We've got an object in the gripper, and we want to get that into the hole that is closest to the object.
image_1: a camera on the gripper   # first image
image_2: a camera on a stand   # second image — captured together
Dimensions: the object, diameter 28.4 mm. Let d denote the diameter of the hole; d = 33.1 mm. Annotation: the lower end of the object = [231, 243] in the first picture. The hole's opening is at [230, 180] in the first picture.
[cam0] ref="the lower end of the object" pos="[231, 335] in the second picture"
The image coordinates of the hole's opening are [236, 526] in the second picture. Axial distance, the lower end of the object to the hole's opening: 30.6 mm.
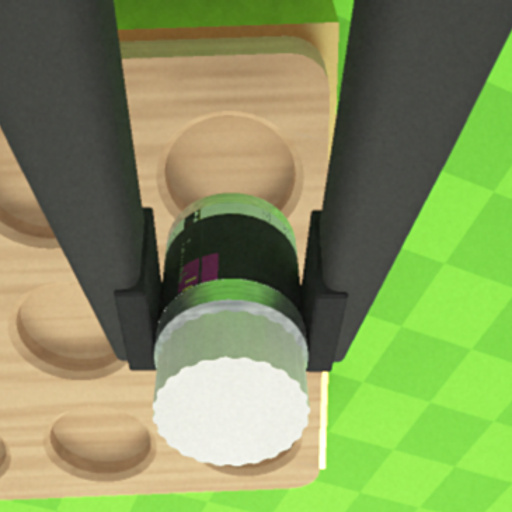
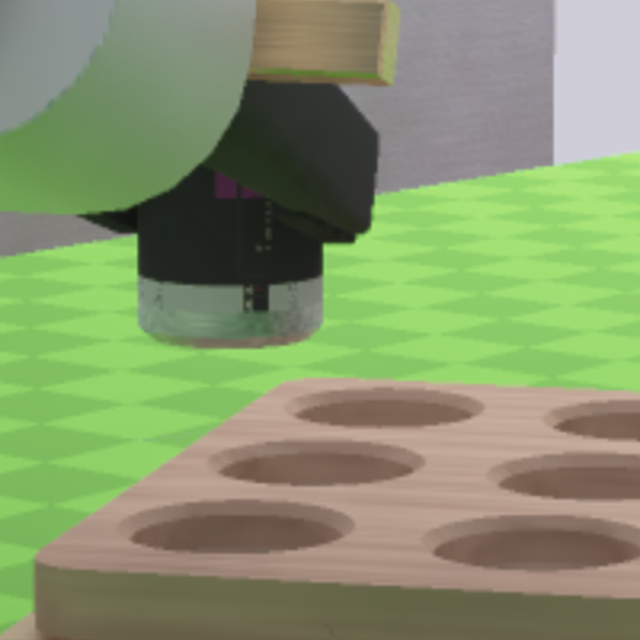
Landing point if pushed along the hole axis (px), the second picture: [231, 527]
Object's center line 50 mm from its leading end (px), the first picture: [231, 407]
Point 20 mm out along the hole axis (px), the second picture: [236, 401]
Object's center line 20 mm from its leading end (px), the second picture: [230, 208]
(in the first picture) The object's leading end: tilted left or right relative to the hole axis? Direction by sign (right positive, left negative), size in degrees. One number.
-0.2
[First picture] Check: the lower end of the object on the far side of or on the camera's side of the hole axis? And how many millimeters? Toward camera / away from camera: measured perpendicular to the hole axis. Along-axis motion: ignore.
Camera's side, 1.4 mm
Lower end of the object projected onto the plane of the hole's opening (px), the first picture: [232, 175]
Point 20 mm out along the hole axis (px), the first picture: [229, 223]
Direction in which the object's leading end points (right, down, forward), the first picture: [-0.04, -0.66, 0.75]
